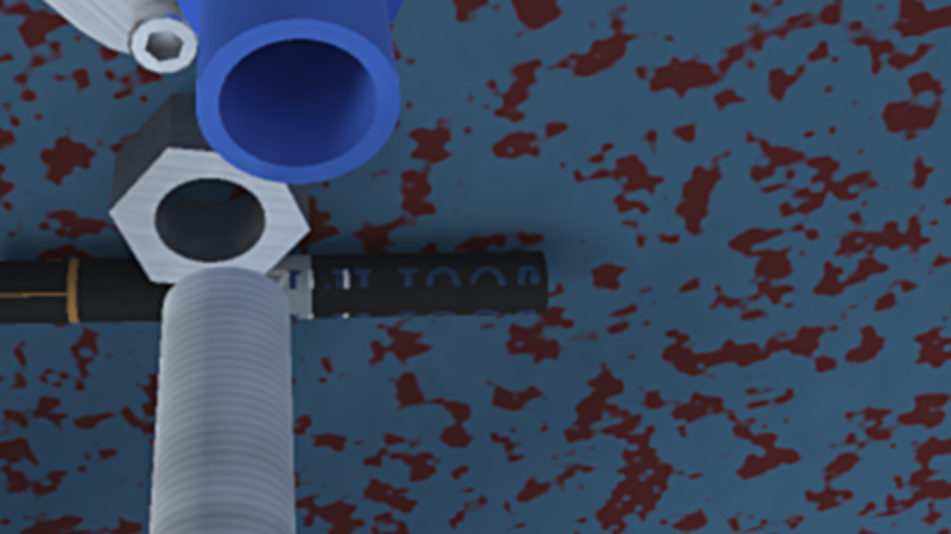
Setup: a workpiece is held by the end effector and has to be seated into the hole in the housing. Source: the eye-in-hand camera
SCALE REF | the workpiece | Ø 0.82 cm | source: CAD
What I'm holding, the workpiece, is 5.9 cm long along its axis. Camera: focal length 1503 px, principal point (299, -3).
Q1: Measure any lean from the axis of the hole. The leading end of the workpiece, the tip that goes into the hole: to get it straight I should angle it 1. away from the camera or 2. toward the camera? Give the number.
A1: 1
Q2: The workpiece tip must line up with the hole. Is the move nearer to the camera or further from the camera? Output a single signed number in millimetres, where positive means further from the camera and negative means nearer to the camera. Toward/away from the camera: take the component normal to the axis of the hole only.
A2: -12.8
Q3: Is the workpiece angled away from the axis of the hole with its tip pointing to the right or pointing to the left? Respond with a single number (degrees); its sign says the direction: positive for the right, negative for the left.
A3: 0
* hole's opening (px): (298, 104)
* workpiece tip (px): (226, 310)
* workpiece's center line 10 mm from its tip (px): (224, 439)
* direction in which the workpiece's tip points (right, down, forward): [-0.02, -0.60, 0.80]
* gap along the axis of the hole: 4.8 mm
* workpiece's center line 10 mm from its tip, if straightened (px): (225, 430)
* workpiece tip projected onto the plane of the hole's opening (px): (227, 259)
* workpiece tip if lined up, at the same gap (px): (300, 152)
